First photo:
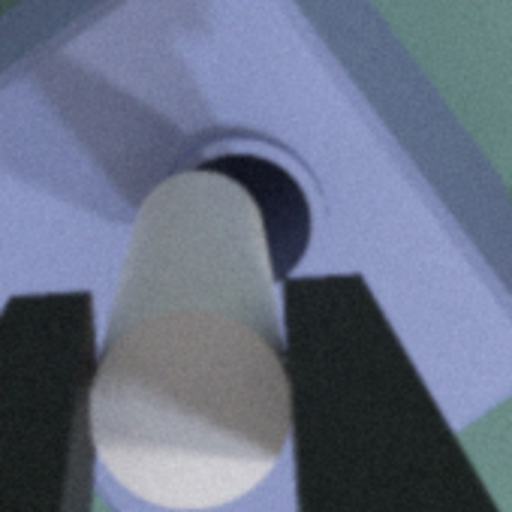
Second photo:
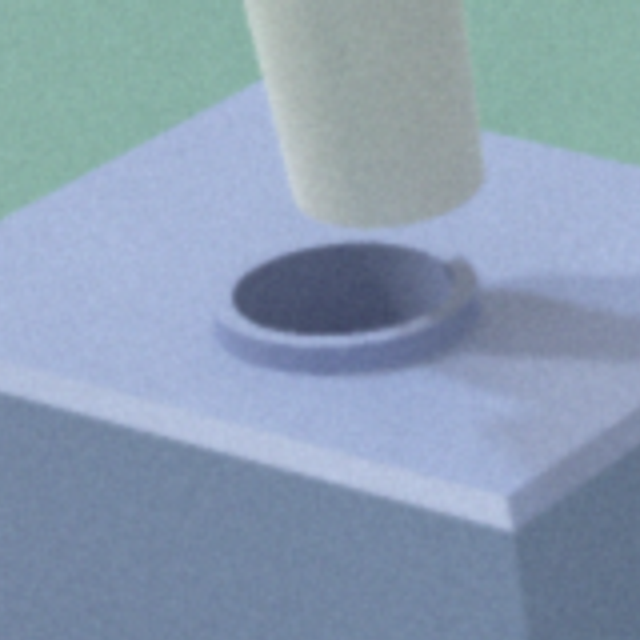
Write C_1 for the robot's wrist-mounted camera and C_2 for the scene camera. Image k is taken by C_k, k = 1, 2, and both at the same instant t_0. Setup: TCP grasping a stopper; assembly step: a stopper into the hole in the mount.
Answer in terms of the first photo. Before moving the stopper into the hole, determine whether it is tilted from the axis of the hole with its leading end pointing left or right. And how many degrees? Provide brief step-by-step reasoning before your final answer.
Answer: Leading end at (198, 235)
30 mm back along its center line: (192, 368)
If it were straight, that would be at (168, 391)
The difference has a component of 20.0 px right
At about 13.07 px/mm, that's 20.0 / 13.07 = 1.5 mm
Its back end leans asin(1.5 / 30) = 3° that way, so its leading end points left
So: 3 degrees left
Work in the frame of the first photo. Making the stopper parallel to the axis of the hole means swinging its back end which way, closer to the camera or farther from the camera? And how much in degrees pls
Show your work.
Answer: Leading end at (198, 235)
30 mm back along its center line: (192, 368)
If it were straight, that would be at (168, 391)
The difference has a component of 25.8 px closer to the camera
At about 12.48 px/mm, that's 25.8 / 12.48 = 2.1 mm
Its back end leans asin(2.1 / 30) = 4° that way, so its leading end points farther from the camera
So: 4 degrees farther
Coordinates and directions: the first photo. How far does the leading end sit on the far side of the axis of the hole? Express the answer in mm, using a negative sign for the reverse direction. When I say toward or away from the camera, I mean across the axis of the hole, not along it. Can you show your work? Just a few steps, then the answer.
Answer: The first photo: leading end at (198, 235), hole at (240, 222)
The second photo: leading end at (389, 181), hole at (343, 288)
Let g be the gap along the axis, d the offset away from the first photo's camera, and s the offset to the right in the first photo
s ≈ -3.8 mm
In the first photo it looks 1.6 mm out along the axis: 0.38 g + 0.93 d + 0.03 s = 1.6
In the second photo it looks 6.3 mm out along the axis: 0.92 g + 0.4 d - 0.02 s = 6.3
Solving: g = 7.3 mm, d = -1.1 mm
So: -1.1
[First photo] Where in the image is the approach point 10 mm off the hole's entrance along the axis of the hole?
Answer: (234, 264)
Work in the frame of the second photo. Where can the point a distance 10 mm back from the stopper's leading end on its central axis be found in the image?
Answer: (361, 34)
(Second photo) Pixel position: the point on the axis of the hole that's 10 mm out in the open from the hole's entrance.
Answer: (321, 140)
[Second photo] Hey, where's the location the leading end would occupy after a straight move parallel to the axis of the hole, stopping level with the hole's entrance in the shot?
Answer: (404, 287)
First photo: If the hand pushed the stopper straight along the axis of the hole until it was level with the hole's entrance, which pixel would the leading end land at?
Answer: (203, 206)
